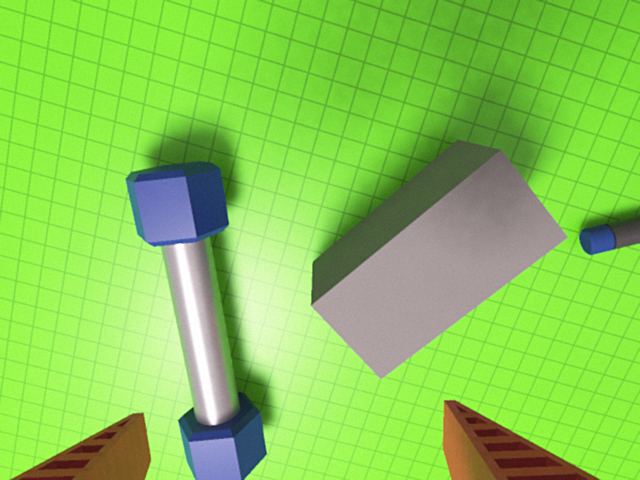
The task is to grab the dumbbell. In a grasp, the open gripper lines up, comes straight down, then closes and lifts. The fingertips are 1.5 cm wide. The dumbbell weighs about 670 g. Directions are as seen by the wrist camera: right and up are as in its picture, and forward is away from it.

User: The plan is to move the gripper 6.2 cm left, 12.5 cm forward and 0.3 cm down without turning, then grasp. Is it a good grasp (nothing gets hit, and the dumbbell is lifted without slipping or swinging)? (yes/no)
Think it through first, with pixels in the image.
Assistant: Open fingertips: [114, 346] and [264, 339]
Their height above the table: 1.9 cm
Way in: clear.
The fingers overlap it by 1.3 cm from their tips.
Width at the pads: 2.4 cm
Once gripped, the pads press on it head-on.
Weight: about 670 g
Center of mass: [202, 327], 0.9 cm horizontally from the middle of where it's gripped
The pads can hold that.
Answer: yes

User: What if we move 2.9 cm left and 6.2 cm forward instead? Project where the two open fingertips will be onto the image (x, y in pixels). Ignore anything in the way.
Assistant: [131, 373] and [330, 364]

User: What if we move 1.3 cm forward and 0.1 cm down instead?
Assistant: [163, 421] and [431, 410]
